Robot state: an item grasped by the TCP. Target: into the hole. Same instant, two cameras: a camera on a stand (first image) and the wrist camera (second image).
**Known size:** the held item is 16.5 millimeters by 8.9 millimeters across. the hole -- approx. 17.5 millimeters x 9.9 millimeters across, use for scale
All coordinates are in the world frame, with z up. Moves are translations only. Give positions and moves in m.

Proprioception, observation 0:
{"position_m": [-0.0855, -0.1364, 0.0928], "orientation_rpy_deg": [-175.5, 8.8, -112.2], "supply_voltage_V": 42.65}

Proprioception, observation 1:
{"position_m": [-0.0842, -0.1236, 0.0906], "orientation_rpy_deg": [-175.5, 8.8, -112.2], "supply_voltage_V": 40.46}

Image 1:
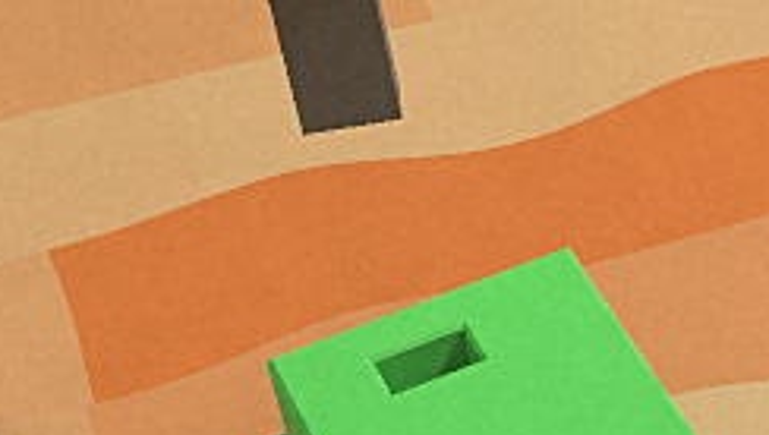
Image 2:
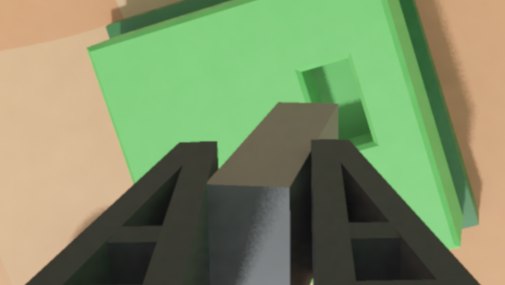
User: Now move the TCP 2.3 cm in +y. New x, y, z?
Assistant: [-0.0842, -0.1006, 0.0906]
